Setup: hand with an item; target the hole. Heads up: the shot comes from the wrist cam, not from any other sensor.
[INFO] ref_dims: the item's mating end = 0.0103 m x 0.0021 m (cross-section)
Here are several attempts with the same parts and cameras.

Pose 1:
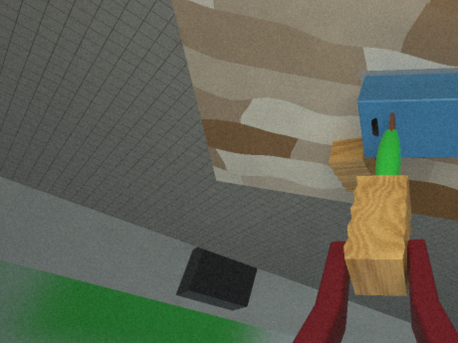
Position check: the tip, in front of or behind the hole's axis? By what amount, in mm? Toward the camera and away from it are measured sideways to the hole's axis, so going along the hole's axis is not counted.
in front, 9.3 mm

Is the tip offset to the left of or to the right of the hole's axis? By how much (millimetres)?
right, 8.4 mm

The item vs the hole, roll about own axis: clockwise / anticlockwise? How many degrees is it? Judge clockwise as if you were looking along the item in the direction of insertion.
anticlockwise, 1°

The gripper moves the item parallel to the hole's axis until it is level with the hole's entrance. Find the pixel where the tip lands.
(393, 115)

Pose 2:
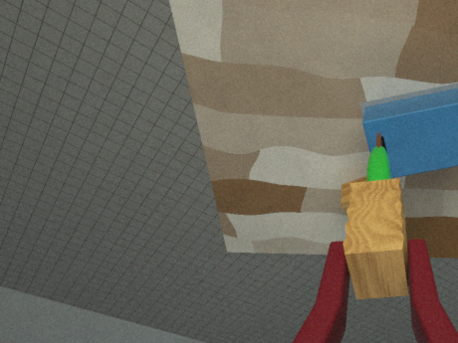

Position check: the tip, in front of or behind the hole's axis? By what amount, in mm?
in front, 5.7 mm

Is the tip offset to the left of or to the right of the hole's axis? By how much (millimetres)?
left, 1.8 mm

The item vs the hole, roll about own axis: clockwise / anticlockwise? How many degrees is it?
clockwise, 5°

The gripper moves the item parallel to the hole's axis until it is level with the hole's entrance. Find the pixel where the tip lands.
(379, 136)

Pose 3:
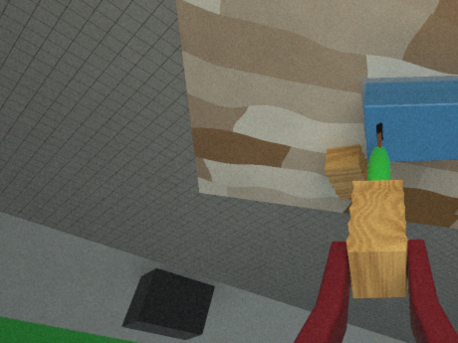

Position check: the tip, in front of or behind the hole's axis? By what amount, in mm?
0.0 mm

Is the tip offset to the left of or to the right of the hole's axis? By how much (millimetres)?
0.0 mm

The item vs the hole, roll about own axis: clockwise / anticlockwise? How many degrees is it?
0°

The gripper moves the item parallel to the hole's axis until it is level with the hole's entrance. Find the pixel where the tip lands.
(379, 131)

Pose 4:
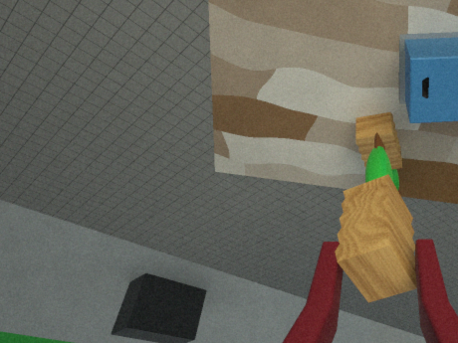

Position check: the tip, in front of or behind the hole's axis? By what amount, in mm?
behind, 21.3 mm

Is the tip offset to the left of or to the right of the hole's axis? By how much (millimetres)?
left, 27.7 mm

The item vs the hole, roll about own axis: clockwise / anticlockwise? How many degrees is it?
anticlockwise, 23°

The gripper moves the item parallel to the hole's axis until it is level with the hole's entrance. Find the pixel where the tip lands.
(379, 133)
